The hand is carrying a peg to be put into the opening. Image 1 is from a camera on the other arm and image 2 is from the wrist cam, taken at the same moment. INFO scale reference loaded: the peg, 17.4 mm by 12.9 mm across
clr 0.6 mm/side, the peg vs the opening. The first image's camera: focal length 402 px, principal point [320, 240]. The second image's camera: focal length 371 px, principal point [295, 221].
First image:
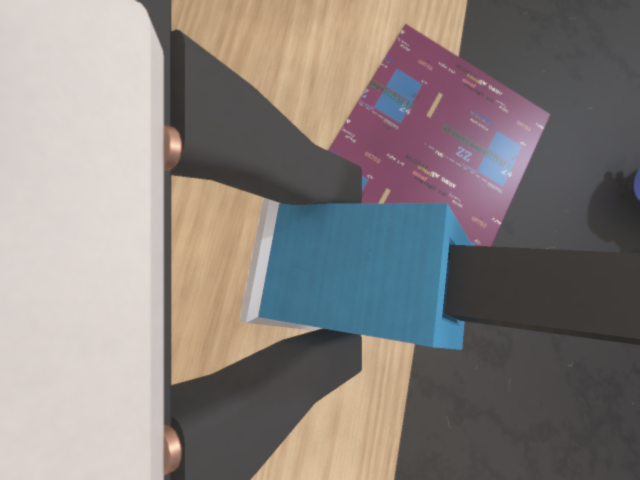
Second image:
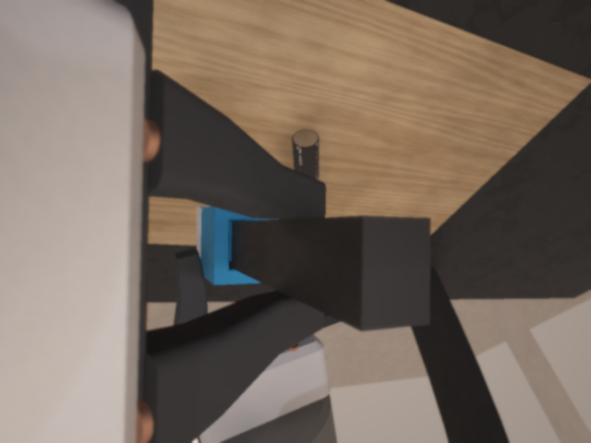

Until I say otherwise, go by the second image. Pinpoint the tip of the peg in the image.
[248, 244]
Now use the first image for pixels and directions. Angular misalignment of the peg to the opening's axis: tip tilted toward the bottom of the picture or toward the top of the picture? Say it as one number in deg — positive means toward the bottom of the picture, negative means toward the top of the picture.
0
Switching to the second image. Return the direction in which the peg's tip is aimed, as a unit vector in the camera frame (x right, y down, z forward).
[-0.38, 0.01, 0.93]
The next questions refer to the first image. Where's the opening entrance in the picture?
[455, 285]
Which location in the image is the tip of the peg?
[456, 285]
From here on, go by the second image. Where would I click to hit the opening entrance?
[248, 244]
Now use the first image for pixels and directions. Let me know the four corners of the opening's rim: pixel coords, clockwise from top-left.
[450, 240], [465, 260], [460, 323], [442, 316]
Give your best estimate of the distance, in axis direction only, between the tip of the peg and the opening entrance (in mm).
0.1 mm
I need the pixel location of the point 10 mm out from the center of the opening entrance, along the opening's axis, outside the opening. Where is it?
[510, 290]
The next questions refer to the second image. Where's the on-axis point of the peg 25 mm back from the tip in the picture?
[268, 248]
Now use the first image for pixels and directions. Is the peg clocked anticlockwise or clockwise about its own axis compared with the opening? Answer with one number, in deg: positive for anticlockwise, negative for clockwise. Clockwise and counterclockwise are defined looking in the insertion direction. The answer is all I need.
0
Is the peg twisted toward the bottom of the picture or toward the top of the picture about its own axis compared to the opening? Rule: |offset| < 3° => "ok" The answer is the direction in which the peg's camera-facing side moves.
ok
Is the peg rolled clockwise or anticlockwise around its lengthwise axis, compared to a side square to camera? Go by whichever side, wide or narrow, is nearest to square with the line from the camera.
clockwise
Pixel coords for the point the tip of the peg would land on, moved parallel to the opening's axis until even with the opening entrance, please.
[455, 285]
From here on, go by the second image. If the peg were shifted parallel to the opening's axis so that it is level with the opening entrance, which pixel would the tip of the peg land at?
[248, 244]
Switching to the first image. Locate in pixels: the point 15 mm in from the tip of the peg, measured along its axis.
[540, 293]
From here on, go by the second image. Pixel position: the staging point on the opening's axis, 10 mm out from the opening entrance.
[255, 246]
